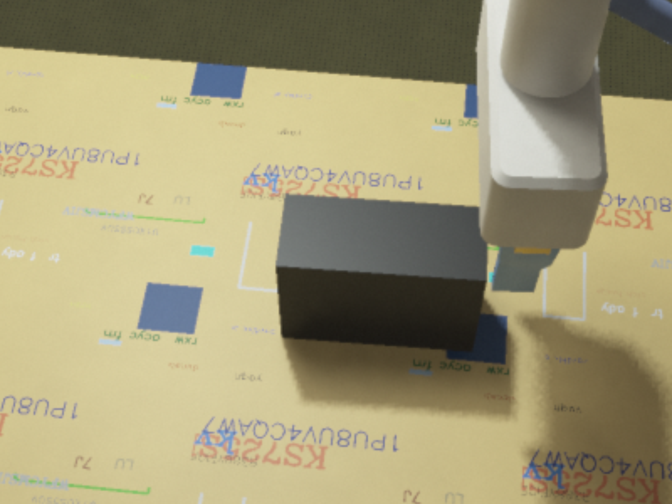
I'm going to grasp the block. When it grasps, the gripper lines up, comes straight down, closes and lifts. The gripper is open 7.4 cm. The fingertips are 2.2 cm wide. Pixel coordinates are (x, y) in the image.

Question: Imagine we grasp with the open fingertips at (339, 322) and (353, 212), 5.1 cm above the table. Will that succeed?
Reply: Yes.
